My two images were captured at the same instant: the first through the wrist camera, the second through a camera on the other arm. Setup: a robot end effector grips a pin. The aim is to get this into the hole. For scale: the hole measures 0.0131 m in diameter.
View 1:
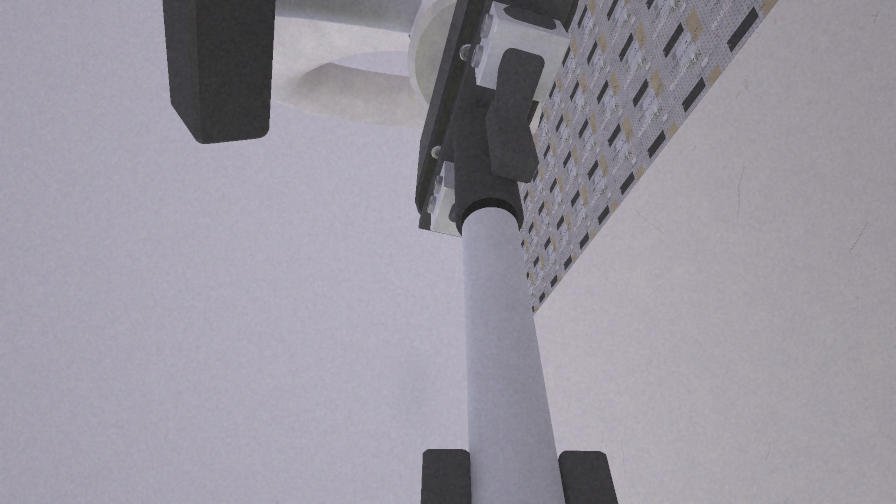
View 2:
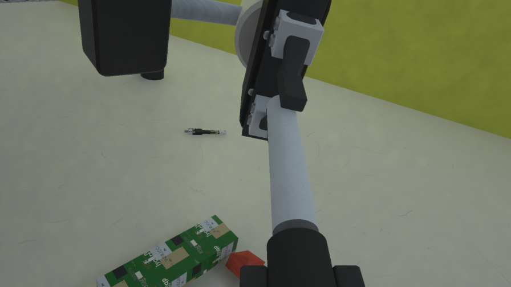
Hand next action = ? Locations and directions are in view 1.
It's lined up and straight, so push it straight in.
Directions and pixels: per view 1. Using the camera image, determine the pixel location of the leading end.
[489, 230]
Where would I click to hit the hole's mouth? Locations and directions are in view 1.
[489, 221]
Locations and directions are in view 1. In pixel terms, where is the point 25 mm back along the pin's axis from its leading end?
[498, 312]
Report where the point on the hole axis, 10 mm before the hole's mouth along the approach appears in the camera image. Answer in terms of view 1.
[492, 249]
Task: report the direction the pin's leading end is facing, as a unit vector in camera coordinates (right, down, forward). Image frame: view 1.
[0.00, -0.65, 0.76]
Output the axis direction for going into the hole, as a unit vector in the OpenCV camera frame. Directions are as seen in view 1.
[0.00, -0.64, 0.77]
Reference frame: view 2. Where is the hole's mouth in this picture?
[296, 244]
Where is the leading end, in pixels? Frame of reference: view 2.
[295, 233]
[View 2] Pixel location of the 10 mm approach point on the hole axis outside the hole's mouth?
[292, 213]
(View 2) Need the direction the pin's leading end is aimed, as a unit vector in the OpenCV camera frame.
[-0.01, 0.63, -0.78]
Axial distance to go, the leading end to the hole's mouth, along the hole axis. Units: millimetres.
3 mm
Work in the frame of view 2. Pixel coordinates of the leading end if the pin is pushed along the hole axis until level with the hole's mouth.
[296, 244]
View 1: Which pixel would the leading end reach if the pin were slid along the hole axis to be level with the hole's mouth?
[489, 221]
